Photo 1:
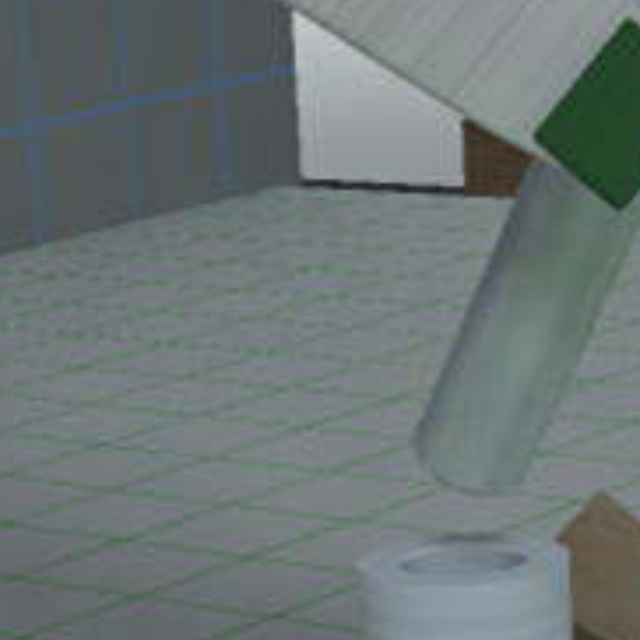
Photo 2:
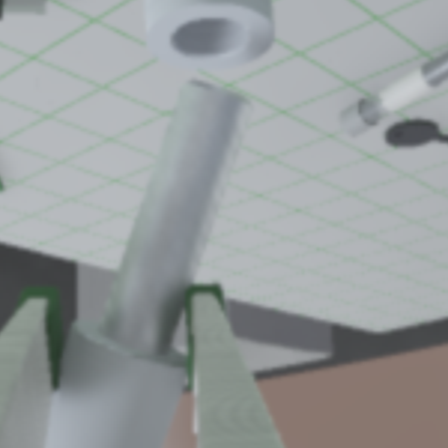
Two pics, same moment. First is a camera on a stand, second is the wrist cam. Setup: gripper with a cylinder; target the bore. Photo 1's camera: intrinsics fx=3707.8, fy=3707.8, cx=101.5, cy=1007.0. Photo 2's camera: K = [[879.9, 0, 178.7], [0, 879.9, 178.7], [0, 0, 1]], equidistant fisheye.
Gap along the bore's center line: 13.0 mm
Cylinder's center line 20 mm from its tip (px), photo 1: [517, 349]
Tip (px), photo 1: [464, 466]
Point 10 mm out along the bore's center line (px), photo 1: [460, 490]
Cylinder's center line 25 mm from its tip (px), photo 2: [184, 193]
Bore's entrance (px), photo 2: [210, 39]
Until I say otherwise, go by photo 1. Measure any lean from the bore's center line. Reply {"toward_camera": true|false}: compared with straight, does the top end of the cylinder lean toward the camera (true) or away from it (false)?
{"toward_camera": true}
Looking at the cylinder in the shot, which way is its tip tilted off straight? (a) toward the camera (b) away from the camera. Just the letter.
b
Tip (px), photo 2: [219, 90]
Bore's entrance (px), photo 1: [462, 559]
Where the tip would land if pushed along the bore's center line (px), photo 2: [217, 41]
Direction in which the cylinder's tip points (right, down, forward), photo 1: [-0.30, 0.72, 0.62]
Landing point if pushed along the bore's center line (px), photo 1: [468, 555]
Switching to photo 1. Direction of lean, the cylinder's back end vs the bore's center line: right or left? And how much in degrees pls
23 deg right
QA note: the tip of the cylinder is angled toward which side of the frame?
Left
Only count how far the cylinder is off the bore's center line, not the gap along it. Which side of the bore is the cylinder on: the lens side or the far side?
the far side
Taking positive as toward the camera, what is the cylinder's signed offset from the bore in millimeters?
-1.7 mm
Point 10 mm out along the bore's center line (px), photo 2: [212, 76]
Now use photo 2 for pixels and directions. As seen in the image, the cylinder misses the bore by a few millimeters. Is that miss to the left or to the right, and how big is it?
To the right, 1.5 mm
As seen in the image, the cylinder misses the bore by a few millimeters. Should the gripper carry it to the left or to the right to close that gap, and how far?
To the left, 1.5 mm
